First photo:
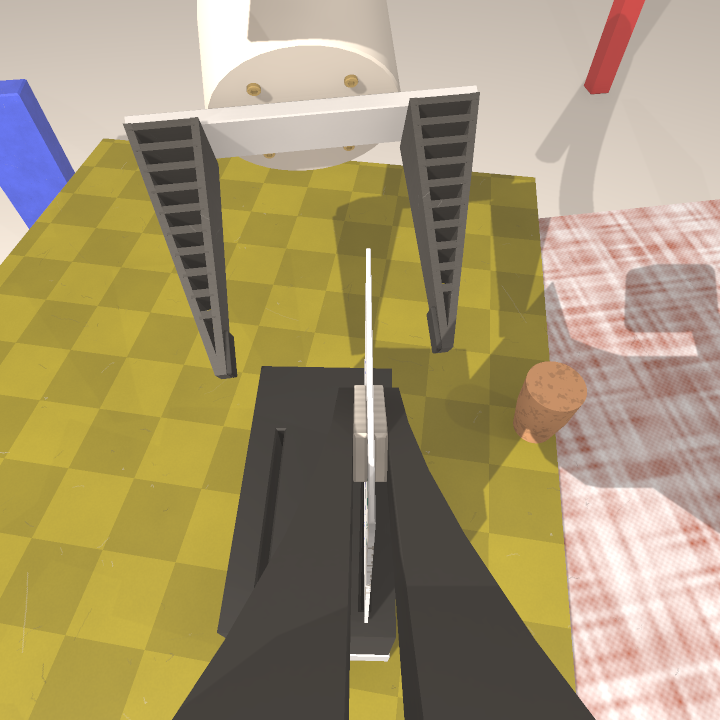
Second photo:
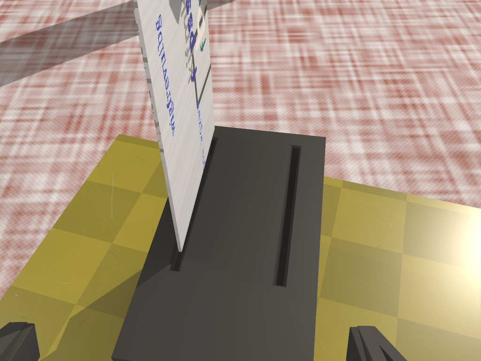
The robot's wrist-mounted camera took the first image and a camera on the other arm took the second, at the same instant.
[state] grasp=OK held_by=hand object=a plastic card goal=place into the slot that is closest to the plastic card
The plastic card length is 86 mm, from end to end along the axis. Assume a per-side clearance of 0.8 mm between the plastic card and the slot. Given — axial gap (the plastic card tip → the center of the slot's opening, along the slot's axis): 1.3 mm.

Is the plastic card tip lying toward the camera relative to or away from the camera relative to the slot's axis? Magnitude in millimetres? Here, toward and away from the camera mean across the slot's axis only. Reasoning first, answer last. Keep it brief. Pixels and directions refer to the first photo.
The first photo: tip at (365, 524), slot at (366, 511)
The second photo: tip at (198, 182), slot at (195, 195)
Let g be the gap along the axis, d the offset away from the first photo's camera, and s the offset to the right in the first photo
s ≈ -0.1 mm
In the first photo it looks -3.7 mm out along the axis: 0.32 g + 0.95 d = -3.7
In the second photo it looks 3.9 mm out along the axis: 0.66 g - 0.71 d + 0.24 s = 3.9
Solving: g = 1.3 mm, d = -4.3 mm
Answer: toward, 4.3 mm

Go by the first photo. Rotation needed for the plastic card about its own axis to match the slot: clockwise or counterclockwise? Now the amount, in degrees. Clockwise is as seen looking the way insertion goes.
clockwise, 1°

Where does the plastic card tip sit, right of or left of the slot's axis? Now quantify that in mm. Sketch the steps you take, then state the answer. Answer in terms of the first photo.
Tip at (365, 524), slot at (366, 511)
Gap along the axis ≈ 1.3 mm
Pushed straight in, it lands at (365, 525)
Its miss has a component of 0.3 px left
Scale that way ≈ 3.23 px/mm
Offset = 0.3 / 3.23 = 0.1 mm
Answer: left, 0.1 mm

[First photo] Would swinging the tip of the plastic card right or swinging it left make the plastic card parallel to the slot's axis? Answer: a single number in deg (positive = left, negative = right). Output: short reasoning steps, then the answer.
Tip at (365, 524)
50 mm back along its center line: (367, 453)
If it were straight, that would be at (367, 453)
The difference has a component of 0.0 px left
At about 4.47 px/mm, that's 0.0 / 4.47 = 0.0 mm
Its tail end leans asin(0.0 / 50) = 0° that way
Answer: 0

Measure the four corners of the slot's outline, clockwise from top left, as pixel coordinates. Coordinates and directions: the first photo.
(363, 431), (371, 431), (369, 609), (360, 609)

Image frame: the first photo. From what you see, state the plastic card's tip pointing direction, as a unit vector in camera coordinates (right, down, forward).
[0.00, 0.58, 0.81]

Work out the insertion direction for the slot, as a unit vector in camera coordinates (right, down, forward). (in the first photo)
[0.00, 0.58, 0.81]

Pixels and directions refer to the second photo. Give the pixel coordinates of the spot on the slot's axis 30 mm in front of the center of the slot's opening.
(187, 123)

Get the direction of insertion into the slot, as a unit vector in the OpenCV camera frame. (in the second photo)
[0.01, 0.68, 0.74]

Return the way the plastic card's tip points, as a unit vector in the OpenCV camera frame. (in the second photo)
[0.01, 0.68, 0.74]

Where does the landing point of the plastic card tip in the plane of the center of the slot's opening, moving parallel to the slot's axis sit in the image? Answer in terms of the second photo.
(199, 185)
